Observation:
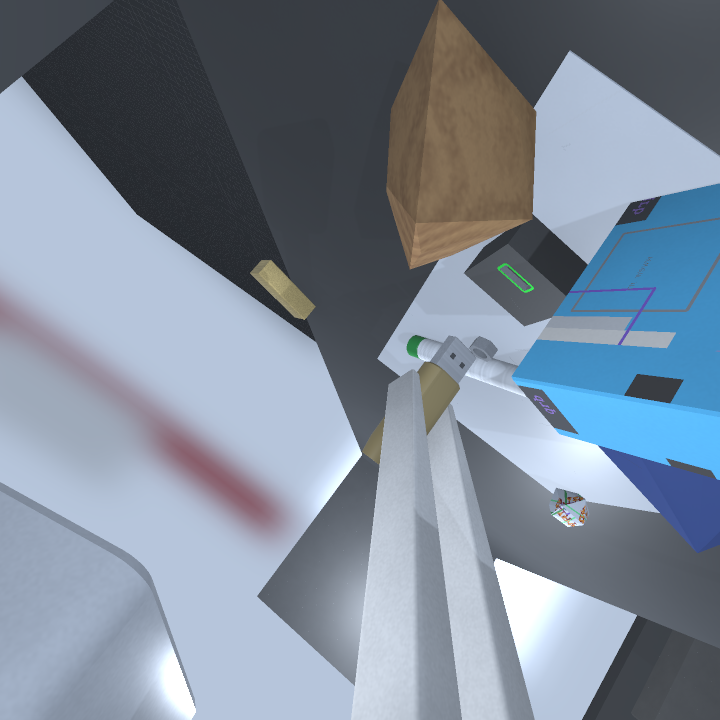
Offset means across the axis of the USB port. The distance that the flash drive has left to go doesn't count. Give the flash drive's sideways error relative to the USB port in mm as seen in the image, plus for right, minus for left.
-1 mm

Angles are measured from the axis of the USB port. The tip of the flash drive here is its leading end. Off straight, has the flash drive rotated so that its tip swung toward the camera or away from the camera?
Toward the camera
